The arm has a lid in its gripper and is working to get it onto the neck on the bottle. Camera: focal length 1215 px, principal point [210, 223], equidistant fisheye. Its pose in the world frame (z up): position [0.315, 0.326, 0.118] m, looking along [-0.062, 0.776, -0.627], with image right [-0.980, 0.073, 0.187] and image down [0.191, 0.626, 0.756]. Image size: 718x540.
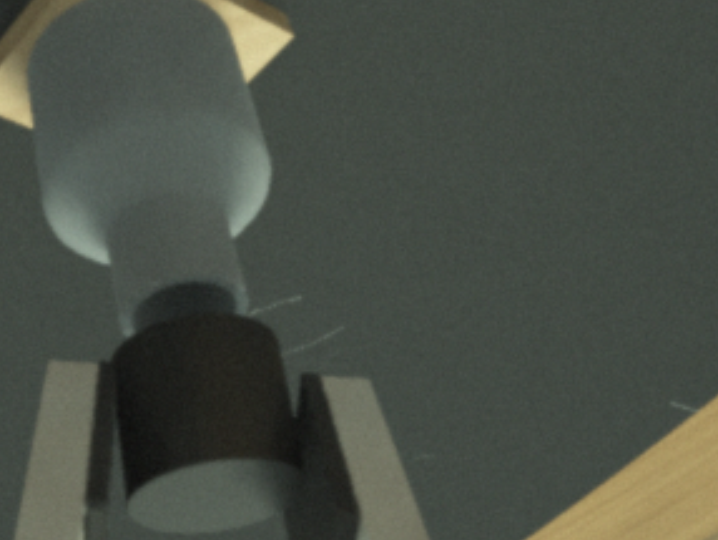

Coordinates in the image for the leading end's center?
[194, 355]
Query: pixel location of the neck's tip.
[184, 314]
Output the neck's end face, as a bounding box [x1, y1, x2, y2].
[120, 274, 248, 352]
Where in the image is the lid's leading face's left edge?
[110, 370]
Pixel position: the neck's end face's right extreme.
[248, 301]
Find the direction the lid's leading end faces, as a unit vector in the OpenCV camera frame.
[-0.15, -0.80, 0.58]
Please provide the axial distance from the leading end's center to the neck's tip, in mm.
7.8
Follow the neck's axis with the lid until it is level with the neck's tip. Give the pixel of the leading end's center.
[181, 295]
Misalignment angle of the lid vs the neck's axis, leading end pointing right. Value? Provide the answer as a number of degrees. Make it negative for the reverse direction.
3
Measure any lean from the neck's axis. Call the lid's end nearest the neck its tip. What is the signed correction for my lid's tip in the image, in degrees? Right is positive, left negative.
-3°
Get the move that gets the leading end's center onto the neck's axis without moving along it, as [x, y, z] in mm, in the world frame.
[-0.1, 3.7, 0.0]
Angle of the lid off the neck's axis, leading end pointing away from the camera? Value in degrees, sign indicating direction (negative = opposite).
-4
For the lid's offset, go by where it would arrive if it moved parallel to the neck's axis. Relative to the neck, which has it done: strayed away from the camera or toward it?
toward
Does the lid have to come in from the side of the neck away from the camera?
No
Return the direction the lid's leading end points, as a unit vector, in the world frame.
[-0.04, -0.07, -1.00]
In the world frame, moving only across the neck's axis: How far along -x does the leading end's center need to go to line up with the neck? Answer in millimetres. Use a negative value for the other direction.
0.1
